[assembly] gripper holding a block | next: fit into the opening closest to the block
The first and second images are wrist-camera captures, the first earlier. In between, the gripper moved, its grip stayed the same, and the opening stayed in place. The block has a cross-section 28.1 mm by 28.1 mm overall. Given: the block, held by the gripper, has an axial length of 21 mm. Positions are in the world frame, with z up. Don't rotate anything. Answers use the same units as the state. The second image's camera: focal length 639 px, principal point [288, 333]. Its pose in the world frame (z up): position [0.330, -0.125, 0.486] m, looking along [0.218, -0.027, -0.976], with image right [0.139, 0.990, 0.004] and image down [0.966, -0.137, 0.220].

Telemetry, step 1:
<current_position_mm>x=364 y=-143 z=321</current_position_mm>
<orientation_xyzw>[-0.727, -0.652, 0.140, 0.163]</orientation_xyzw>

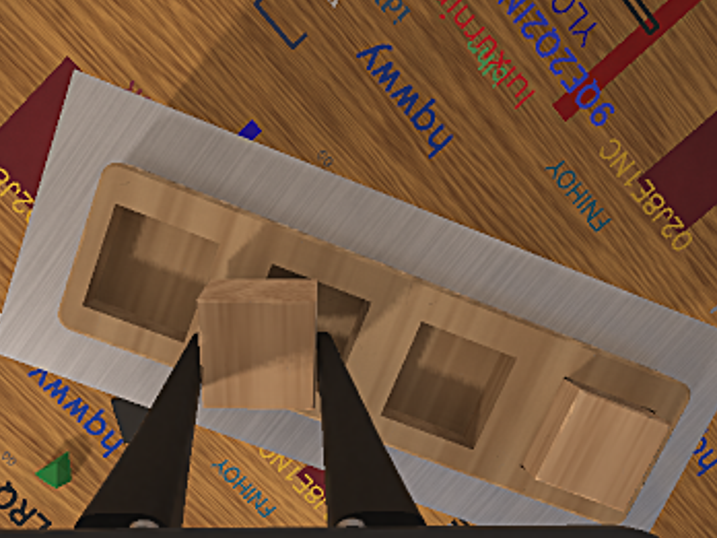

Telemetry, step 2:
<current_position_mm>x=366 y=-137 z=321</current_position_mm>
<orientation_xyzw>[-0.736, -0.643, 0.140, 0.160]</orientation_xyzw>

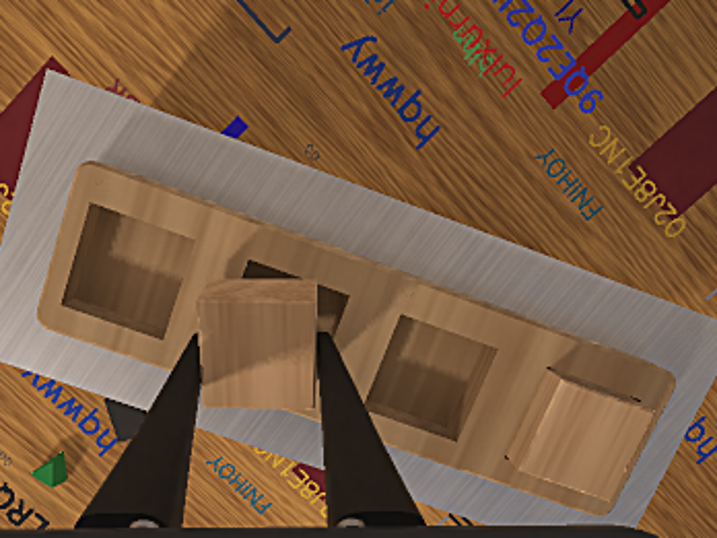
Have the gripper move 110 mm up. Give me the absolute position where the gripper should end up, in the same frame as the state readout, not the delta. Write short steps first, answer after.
Now at x=366 y=-137 z=321
Move by x=0 y=0 z=110
x: 366 + 0 = 366
y: -137 + 0 = -137
z: 321 + 110 = 431
Answer: x=366 y=-137 z=431
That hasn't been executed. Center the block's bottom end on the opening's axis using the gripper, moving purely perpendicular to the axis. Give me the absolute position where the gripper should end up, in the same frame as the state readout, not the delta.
x=367 y=-133 z=321
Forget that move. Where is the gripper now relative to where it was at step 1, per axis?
x=2 y=6 z=0
